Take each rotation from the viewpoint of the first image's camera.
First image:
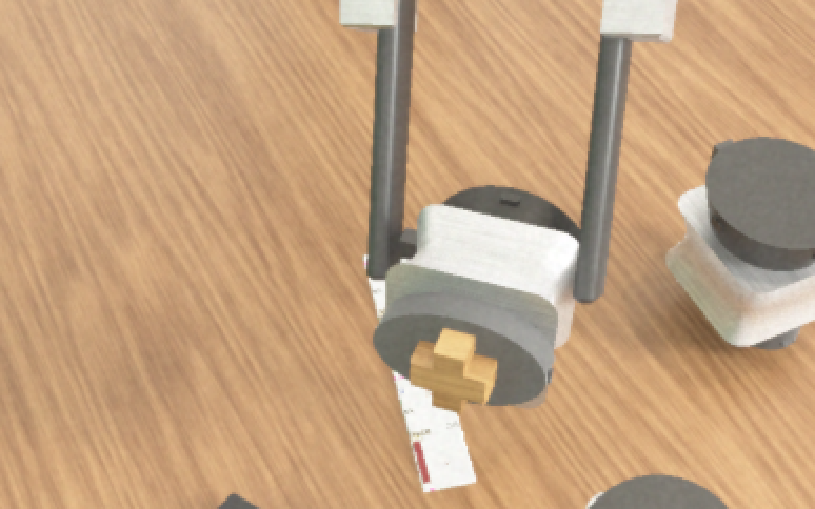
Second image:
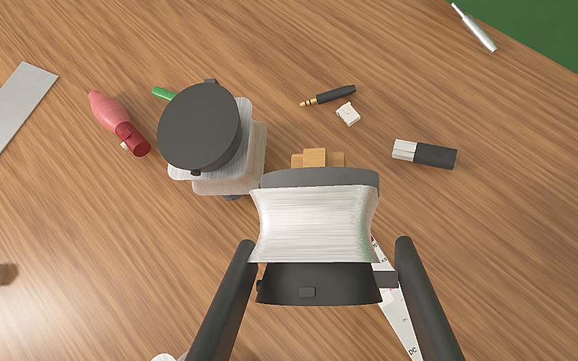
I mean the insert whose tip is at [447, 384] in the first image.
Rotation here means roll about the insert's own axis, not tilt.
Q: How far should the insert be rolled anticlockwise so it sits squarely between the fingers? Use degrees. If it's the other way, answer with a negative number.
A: 9

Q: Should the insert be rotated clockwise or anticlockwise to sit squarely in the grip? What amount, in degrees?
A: 9° anticlockwise
